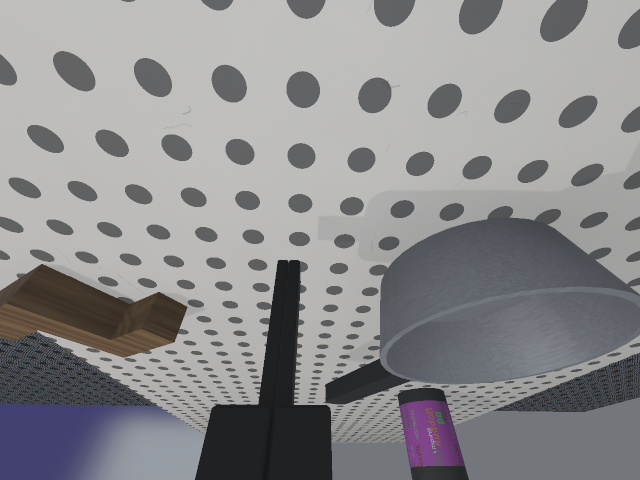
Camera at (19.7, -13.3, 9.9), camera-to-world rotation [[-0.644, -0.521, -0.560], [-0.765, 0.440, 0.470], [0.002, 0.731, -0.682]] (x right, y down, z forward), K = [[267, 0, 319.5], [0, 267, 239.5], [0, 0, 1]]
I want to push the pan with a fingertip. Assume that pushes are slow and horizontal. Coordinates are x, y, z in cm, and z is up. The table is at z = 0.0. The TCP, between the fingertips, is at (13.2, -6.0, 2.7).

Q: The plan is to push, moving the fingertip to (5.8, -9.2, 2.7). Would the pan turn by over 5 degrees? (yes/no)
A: no

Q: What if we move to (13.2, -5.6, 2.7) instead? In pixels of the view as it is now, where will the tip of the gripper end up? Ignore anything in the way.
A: (283, 273)

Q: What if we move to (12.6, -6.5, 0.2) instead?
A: (307, 232)

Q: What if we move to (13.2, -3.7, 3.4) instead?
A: (254, 299)

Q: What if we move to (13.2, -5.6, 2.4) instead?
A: (283, 268)

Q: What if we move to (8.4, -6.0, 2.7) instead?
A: (351, 309)

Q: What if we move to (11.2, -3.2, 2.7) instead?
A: (277, 306)
